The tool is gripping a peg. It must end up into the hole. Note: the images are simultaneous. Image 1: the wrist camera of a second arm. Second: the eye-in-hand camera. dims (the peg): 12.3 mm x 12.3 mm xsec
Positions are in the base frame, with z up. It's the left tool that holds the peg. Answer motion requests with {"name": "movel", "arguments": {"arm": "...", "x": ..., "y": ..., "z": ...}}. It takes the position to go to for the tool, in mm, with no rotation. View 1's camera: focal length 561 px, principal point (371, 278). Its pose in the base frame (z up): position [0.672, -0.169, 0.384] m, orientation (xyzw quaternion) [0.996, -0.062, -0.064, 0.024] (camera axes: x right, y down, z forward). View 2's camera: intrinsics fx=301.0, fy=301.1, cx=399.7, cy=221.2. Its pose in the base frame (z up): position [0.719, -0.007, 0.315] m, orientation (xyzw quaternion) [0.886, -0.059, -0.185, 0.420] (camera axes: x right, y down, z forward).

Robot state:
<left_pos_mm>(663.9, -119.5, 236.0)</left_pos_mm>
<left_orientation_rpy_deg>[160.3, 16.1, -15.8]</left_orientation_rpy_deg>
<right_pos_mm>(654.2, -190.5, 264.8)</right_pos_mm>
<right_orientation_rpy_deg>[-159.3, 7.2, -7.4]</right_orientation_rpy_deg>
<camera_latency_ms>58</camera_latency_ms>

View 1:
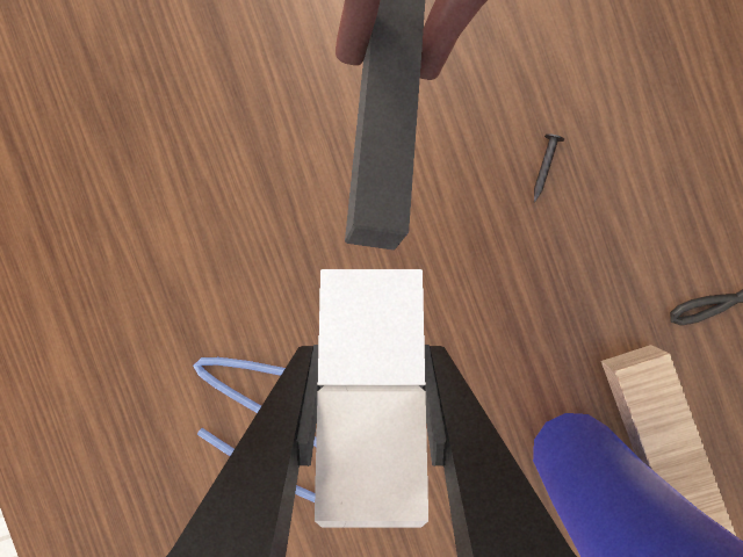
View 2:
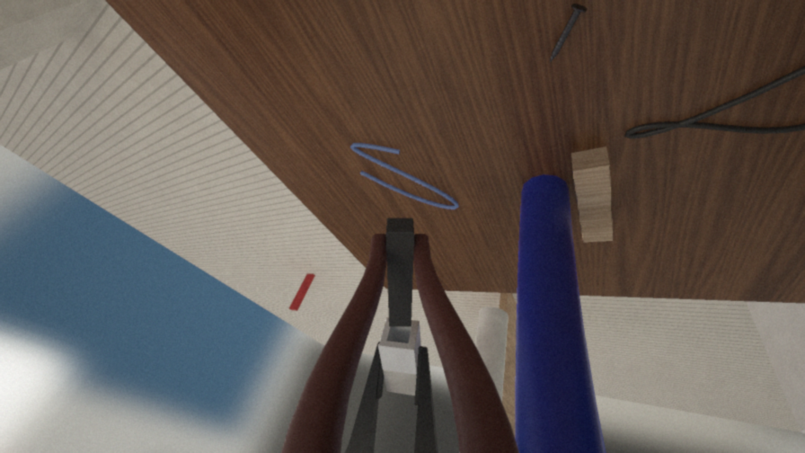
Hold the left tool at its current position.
{"name": "movel", "arguments": {"arm": "left", "x": 663.9, "y": -119.5, "z": 236.0}}
